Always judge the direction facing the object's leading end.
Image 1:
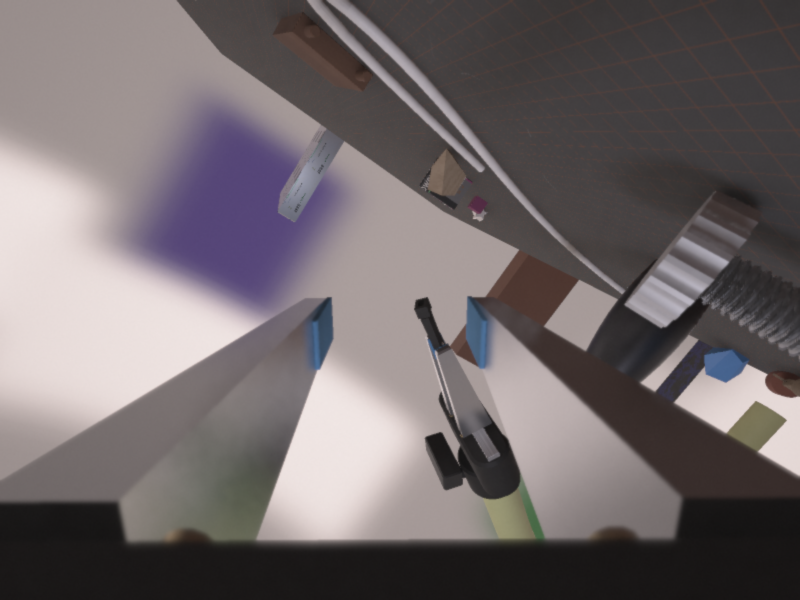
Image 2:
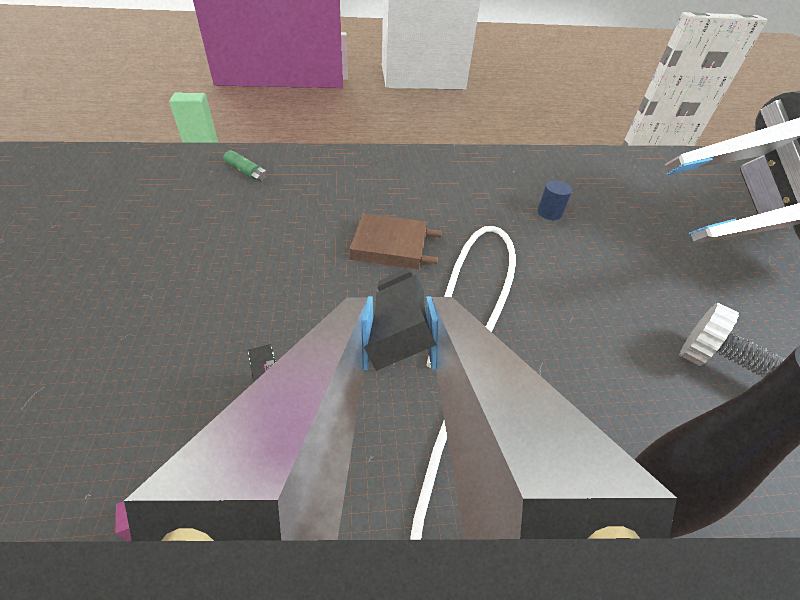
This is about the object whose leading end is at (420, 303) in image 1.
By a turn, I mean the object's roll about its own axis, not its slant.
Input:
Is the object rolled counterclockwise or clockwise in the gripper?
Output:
clockwise
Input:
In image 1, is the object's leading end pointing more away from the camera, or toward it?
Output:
toward
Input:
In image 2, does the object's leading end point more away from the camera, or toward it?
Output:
away
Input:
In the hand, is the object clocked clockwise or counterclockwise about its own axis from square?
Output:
clockwise
